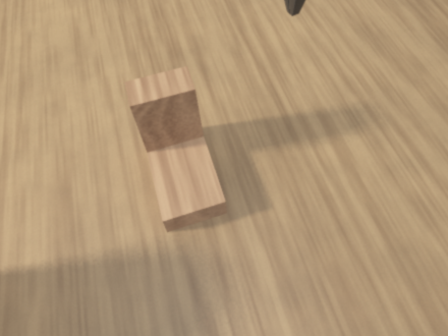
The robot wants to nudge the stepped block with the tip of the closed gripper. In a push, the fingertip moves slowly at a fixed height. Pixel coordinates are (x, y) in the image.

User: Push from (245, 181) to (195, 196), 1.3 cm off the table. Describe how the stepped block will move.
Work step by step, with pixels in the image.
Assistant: In the image, it goes mostly left.
The center of mass is at (175, 142). Projected to the push's height, it's at (177, 151).
The push's line passes below the center of mass.
Pushing left, below the center of mass, turns it clockwise.
Answer: It slides, and turns clockwise by about 25° (seen from above).
